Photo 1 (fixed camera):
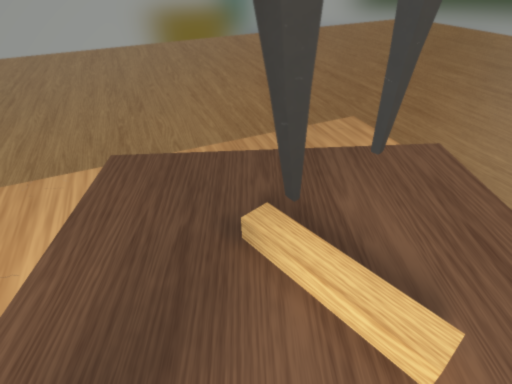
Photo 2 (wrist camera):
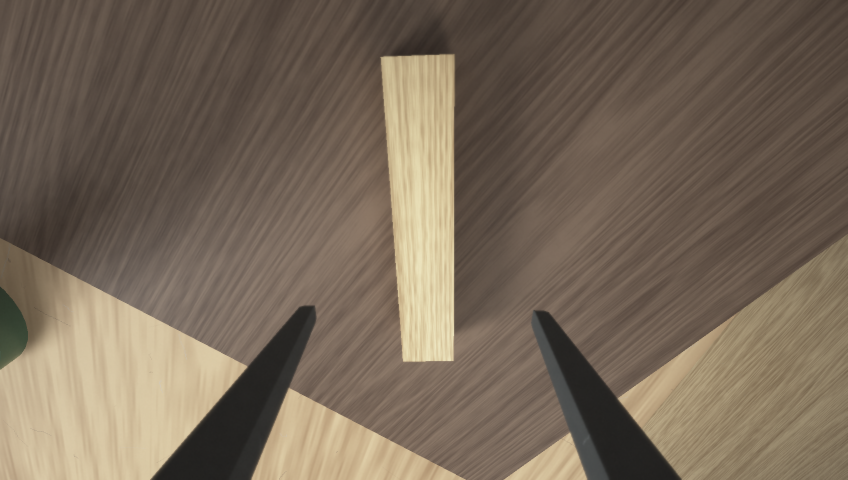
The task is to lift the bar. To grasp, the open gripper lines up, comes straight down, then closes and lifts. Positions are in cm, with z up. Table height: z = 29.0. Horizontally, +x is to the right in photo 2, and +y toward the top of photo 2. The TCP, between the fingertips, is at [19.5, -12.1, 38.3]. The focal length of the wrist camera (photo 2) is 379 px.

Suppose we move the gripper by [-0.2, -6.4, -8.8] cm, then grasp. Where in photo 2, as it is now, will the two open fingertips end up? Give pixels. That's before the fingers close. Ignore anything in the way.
[365, 310] and [478, 312]

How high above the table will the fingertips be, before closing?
0.5 cm

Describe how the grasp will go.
It's held firmly, and lifts cleanly.

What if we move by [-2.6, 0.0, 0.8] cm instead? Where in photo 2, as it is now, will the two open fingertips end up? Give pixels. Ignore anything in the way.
[219, 328] and [449, 333]

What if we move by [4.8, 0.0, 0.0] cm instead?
[470, 313] and [688, 317]

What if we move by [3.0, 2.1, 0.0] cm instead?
[411, 252] and [647, 257]

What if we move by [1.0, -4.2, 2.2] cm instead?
[345, 468] and [566, 473]

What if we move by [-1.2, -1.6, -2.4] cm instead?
[305, 308] and [479, 312]

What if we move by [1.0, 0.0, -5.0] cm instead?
[370, 242] and [527, 245]

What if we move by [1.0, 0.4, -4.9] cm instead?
[369, 235] and [528, 238]
